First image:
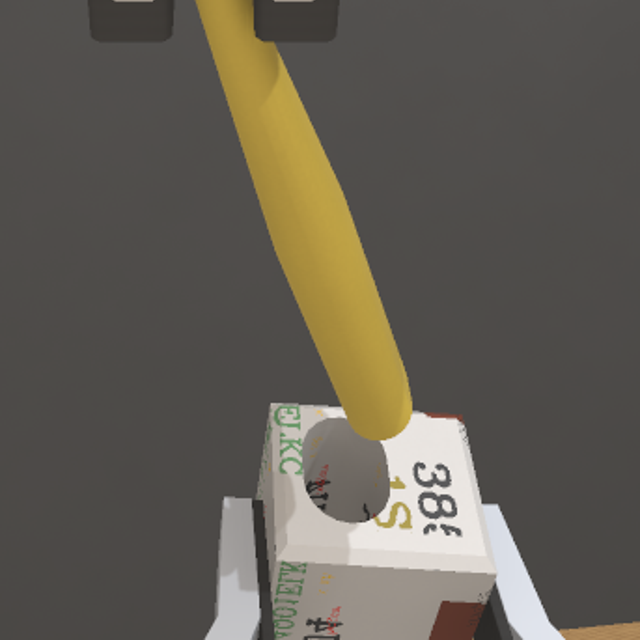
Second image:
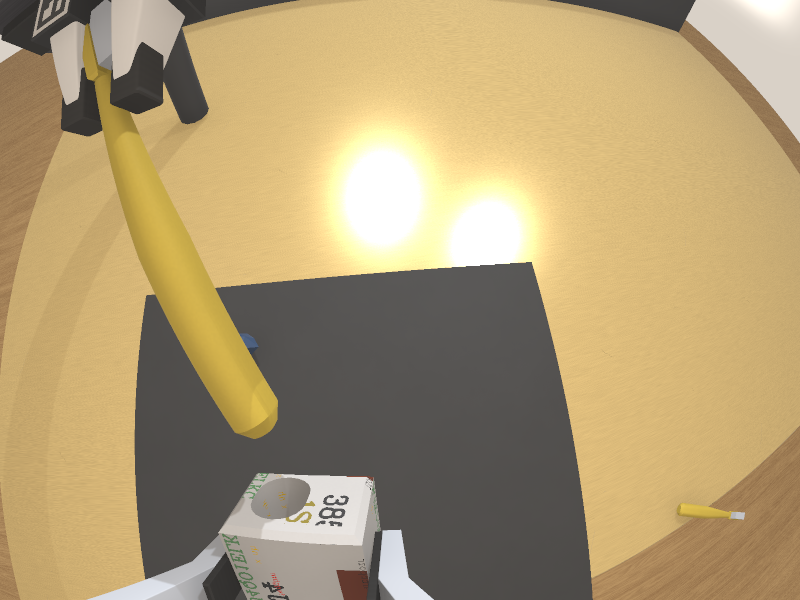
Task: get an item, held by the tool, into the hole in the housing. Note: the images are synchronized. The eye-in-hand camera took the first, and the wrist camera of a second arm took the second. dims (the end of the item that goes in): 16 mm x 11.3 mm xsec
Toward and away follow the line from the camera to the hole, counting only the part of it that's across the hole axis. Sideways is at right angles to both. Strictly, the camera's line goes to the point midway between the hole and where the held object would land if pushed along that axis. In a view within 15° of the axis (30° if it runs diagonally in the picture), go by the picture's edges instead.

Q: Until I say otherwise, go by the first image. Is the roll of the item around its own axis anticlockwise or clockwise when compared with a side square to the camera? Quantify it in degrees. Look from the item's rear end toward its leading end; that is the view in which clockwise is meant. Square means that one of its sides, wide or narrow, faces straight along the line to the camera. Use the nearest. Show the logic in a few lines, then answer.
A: Across its leading end, its midline runs from x=362, y=410 to x=400, y=403
Square to the camera, that would run from x=363, y=414 to x=399, y=400
So it's rolled about 11° clockwise
Answer: Clockwise, 11°

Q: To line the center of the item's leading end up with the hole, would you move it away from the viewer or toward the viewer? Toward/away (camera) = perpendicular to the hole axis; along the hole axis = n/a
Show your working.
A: The first image: leading end at x=381, y=407, hole at x=345, y=467
The second image: leading end at x=264, y=427, hole at x=280, y=497
Let g be the gap along the axis, d the offset away from the first image's camera, and s the offset to the right in the first image
s ≈ 3.8 mm
In the first image it looks 10.9 mm out along the axis: 0.56 g + 0.83 d - 0.01 s = 10.9
In the second image it looks 18.0 mm out along the axis: 0.82 g + 0.41 d - 0.39 s = 18.0
Solving: g = 25.9 mm, d = -4.3 mm
Answer: Away

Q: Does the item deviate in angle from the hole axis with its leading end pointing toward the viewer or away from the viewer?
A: Away

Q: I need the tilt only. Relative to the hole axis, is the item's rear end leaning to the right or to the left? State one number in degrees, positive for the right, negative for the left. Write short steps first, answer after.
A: Leading end at x=381, y=407
50 mm back along its center line: x=310, y=224
If it were straight, that would be at x=433, y=193
The difference has a component of 110.8 px to the left
At about 6.99 px/mm, that's 110.8 / 6.99 = 15.9 mm
Its rear end leans asin(15.9 / 50) = 19° that way, so its leading end points to the right
Answer: -19
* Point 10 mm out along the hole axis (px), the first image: x=352, y=435
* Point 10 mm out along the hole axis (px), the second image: x=274, y=469
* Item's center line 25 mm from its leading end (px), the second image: x=212, y=342
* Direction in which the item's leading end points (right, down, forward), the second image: [0.43, 0.88, 0.20]
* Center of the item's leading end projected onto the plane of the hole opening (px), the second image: x=283, y=507
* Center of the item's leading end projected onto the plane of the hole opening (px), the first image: x=360, y=494
